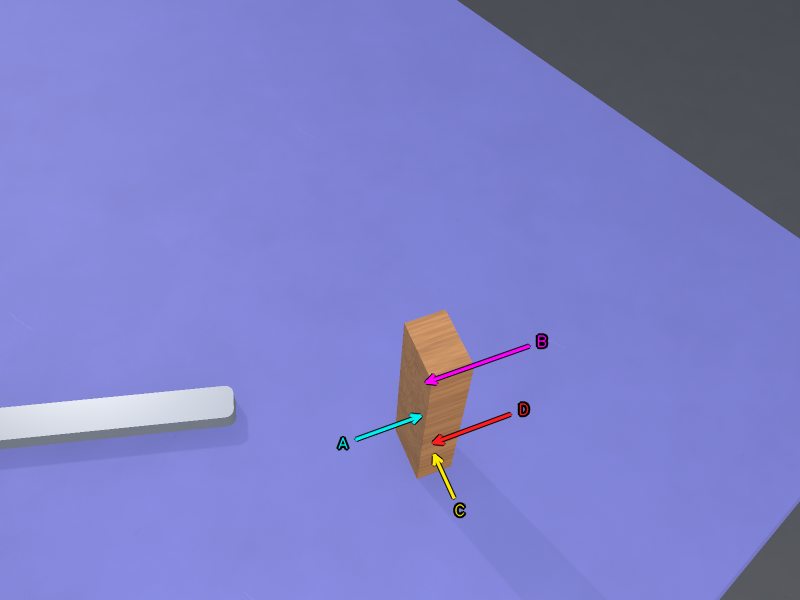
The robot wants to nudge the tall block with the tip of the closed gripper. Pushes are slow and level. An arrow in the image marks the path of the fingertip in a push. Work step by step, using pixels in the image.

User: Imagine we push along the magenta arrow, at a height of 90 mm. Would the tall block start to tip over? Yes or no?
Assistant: Center of mass: (429, 401)
Path: (528, 346) to (427, 382)
The push is 90 mm up, and the edge of the base is 11 mm past the center of mass.
Tipping takes table friction over about 0.1, and most tables have more.
Answer: Yes
